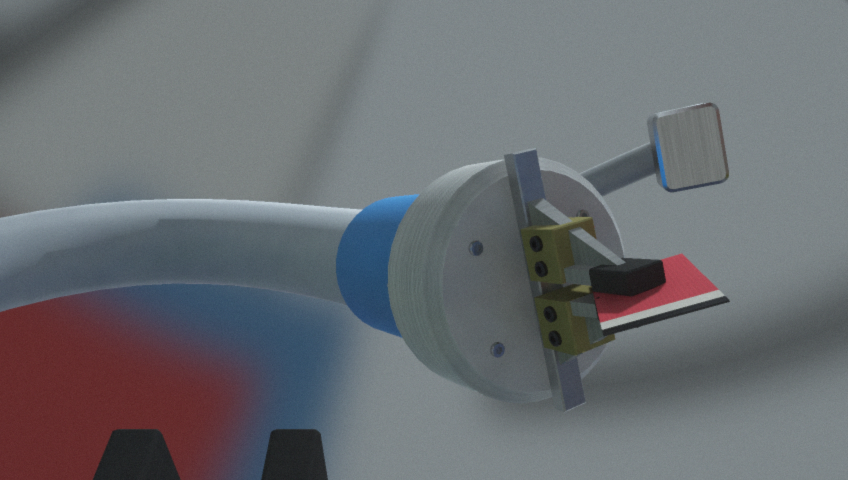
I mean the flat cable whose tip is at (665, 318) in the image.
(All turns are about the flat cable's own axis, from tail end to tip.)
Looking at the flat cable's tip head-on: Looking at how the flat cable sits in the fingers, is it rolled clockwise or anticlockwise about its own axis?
Anticlockwise

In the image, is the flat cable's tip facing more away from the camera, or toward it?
Toward

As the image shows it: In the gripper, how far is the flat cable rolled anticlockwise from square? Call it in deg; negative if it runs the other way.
7
